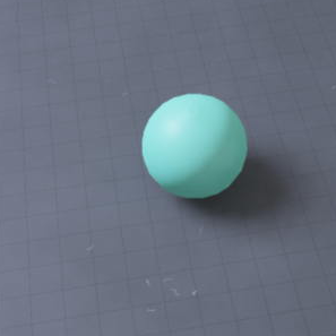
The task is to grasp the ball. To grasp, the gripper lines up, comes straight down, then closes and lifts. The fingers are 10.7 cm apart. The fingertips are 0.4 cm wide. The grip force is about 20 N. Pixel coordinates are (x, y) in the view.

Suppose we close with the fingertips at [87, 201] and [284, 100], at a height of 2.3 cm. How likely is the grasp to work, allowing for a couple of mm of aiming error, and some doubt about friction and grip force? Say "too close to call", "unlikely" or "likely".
likely
